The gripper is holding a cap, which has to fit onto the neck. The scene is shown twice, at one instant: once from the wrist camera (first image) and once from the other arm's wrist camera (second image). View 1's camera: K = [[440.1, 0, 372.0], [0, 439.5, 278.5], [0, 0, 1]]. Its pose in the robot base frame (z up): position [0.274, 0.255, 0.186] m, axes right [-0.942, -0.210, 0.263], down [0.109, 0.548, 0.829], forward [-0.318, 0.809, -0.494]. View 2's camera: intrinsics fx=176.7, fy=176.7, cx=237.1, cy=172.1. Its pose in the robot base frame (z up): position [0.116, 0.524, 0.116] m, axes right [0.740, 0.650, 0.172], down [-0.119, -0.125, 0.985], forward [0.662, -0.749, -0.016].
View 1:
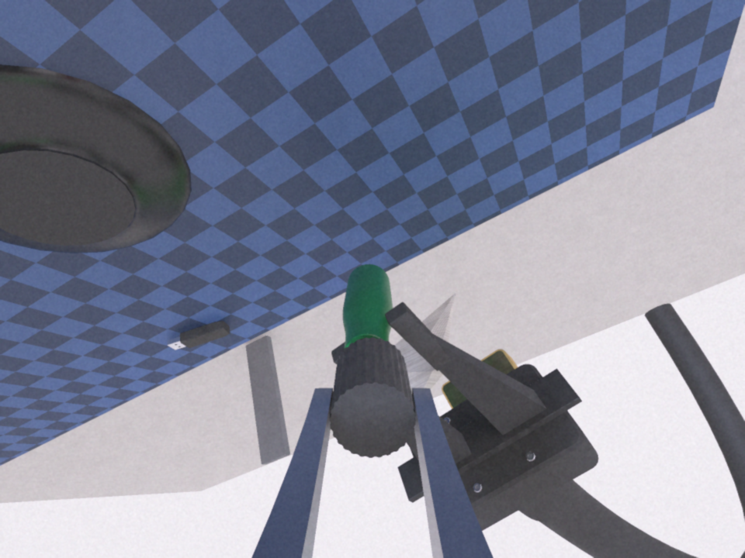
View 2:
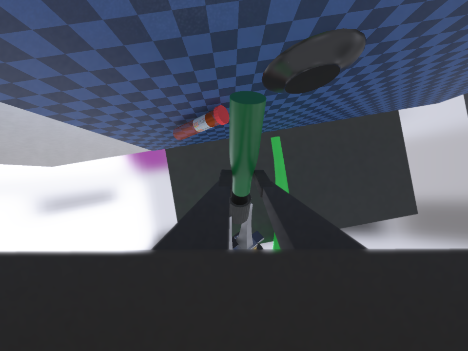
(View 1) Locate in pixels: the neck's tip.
(366, 355)

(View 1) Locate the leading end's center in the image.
(371, 369)

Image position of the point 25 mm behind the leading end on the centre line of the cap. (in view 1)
(372, 411)

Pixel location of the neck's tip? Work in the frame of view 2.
(241, 190)

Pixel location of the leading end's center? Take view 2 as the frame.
(239, 197)

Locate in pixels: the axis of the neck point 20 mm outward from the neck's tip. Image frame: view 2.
(240, 203)

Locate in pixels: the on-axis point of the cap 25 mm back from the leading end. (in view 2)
(238, 212)

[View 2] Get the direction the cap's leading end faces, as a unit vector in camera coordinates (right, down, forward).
[0.05, -0.74, -0.67]

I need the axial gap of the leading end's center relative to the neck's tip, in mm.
10.2 mm

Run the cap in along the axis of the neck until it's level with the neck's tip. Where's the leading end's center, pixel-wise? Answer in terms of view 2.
(239, 190)

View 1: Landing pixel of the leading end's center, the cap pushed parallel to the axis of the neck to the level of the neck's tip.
(371, 355)

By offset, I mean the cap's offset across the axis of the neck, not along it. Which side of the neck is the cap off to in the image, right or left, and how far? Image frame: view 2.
Left, 1.2 mm

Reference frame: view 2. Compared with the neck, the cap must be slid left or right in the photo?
Right

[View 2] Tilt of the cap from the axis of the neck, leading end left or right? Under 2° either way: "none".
none

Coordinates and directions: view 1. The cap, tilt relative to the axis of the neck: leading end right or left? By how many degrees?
Left, 1°
